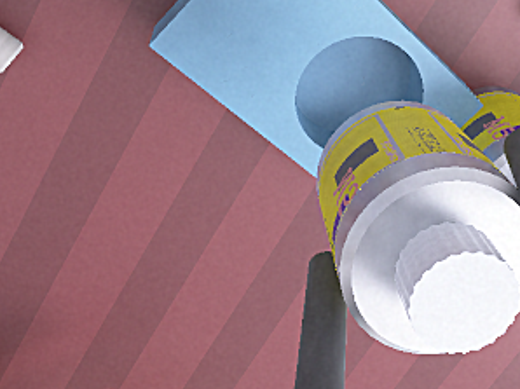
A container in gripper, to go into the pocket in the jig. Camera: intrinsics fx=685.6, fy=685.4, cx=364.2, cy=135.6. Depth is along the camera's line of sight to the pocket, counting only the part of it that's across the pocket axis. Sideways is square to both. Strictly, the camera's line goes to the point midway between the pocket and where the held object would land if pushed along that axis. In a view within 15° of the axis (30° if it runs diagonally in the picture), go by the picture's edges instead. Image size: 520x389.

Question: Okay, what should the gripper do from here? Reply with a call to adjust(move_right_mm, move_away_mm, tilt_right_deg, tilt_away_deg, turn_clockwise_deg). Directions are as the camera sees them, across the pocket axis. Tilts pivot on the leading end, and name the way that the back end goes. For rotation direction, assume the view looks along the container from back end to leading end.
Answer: adjust(0.1, 0.0, -2, 7, 0)
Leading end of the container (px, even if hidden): (394, 174)
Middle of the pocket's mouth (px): (360, 99)
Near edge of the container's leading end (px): (366, 113)
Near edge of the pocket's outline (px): (334, 42)
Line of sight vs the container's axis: 25°
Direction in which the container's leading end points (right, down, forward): [-0.16, -0.32, 0.93]
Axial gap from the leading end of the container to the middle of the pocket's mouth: 51.1 mm
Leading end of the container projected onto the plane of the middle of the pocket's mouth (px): (360, 99)
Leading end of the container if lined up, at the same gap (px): (394, 174)
